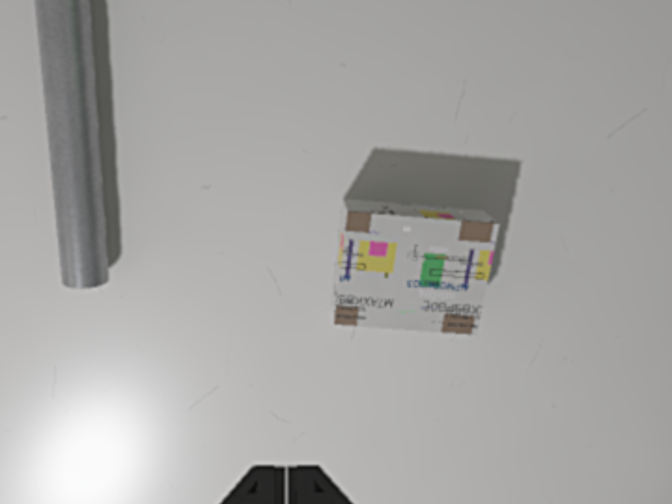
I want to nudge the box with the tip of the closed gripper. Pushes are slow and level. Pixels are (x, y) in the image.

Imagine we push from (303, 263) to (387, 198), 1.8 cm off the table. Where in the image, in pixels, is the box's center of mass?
(409, 266)

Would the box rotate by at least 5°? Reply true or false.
true
